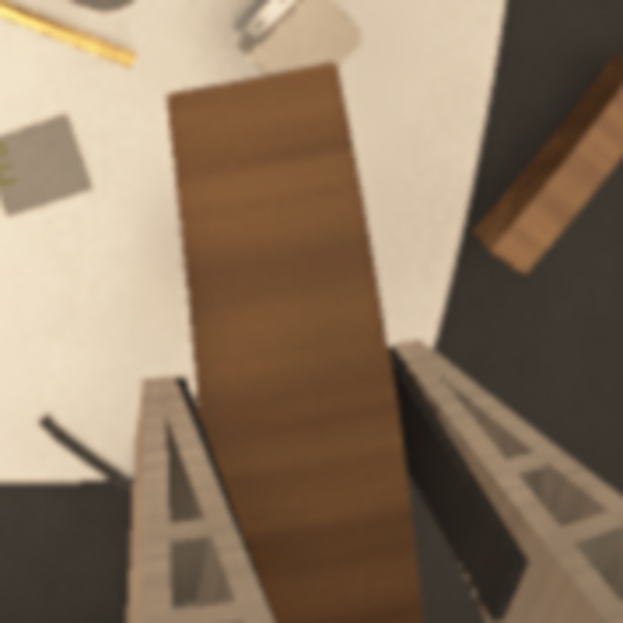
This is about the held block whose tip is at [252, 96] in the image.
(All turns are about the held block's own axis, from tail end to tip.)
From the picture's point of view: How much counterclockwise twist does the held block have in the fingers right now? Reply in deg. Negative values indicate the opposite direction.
17
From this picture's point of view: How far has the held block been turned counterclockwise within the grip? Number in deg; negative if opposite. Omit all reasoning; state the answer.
17
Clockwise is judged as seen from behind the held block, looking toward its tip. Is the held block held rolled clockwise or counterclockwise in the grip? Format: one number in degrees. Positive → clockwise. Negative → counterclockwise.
-17
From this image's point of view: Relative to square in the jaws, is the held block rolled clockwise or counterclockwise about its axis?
counterclockwise
